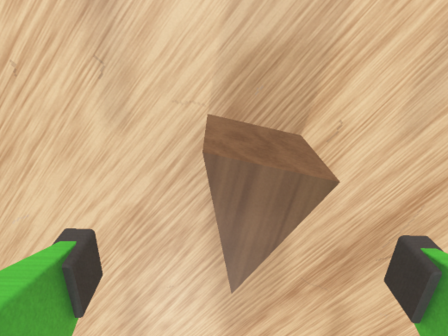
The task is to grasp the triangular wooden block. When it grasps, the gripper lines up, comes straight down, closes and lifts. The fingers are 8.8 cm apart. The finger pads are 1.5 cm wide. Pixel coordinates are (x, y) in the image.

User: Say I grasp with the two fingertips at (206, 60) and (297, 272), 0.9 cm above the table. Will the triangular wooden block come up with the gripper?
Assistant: Yes
